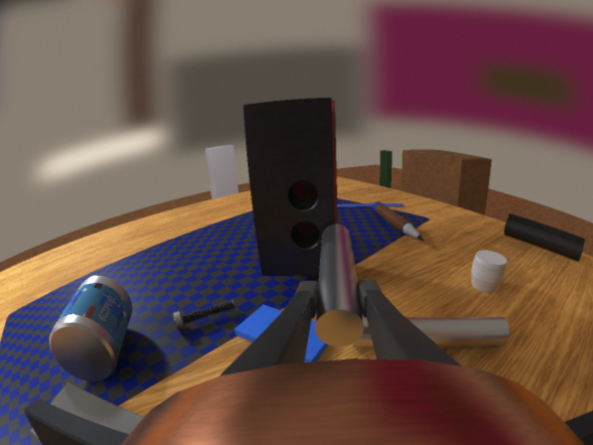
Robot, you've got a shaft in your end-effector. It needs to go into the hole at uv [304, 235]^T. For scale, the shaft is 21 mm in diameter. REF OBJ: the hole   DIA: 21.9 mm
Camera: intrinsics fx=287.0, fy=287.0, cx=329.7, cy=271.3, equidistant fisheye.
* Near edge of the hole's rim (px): x=306, y=222

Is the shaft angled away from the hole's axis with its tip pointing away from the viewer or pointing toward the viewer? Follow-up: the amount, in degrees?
0.0°

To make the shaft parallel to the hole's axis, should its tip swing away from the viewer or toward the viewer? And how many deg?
0.0°
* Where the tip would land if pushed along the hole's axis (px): x=336, y=235
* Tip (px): x=336, y=237

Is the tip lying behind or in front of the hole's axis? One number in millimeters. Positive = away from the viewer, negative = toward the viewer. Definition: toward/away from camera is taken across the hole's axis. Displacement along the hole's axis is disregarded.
-2.8
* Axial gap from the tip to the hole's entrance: 4.2 mm
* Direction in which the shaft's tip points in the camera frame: [0.00, -0.48, 0.88]

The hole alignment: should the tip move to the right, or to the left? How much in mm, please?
Left, 23.6 mm

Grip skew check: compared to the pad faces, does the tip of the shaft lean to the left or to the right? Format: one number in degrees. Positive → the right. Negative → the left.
-0.2
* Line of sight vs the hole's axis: 22.1°
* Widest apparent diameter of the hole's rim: 28 px
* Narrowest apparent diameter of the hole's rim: 26 px
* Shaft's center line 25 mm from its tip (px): x=336, y=251
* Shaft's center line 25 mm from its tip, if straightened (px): x=336, y=251
